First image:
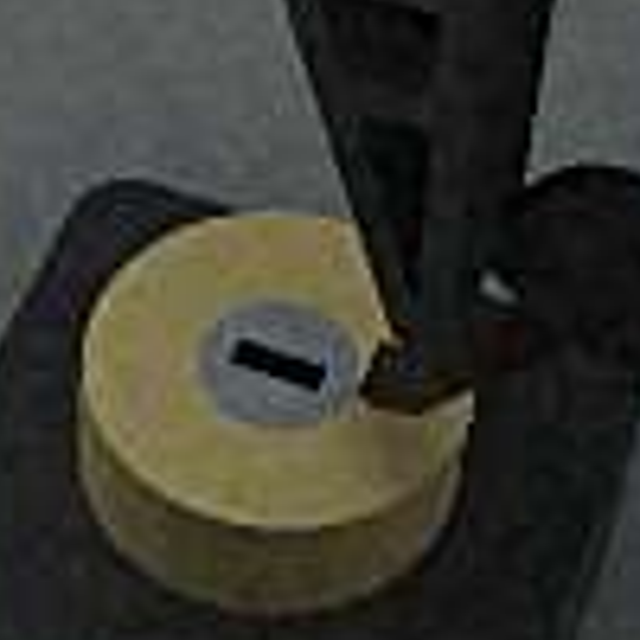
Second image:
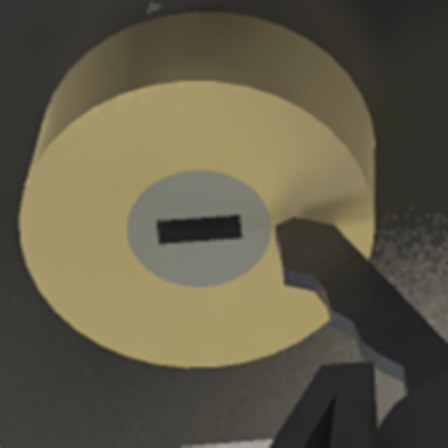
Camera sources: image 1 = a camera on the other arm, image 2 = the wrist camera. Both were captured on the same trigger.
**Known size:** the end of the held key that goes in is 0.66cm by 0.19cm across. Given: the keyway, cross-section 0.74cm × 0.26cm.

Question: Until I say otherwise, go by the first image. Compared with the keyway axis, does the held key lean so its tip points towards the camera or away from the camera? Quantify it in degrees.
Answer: away, 15°

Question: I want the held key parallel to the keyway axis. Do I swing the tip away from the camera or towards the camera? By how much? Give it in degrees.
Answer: towards, 15°

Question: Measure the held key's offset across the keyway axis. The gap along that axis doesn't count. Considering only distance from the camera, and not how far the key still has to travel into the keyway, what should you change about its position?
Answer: Move it farther from the camera

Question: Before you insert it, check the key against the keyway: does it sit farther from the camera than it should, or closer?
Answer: Closer

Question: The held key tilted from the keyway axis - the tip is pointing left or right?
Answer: left

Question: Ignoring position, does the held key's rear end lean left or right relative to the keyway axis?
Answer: right

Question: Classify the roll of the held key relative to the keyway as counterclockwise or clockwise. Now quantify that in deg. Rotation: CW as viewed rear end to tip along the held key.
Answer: 0°
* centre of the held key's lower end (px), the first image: (369, 391)
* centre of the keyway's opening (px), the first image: (278, 365)
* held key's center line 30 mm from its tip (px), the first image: (600, 284)
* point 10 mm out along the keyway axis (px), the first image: (288, 286)
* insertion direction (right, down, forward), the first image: [0.00, 0.51, 0.86]
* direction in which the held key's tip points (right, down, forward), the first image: [-0.45, 0.16, 0.88]
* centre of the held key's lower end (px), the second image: (284, 229)
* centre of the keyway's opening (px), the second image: (199, 229)
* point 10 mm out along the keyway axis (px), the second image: (189, 299)
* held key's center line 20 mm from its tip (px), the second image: (408, 361)
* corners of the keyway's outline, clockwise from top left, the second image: (155, 220), (240, 214), (242, 238), (158, 244)
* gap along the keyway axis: 0.8 mm
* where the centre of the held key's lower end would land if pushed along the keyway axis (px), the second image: (285, 224)
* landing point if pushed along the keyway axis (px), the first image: (368, 397)
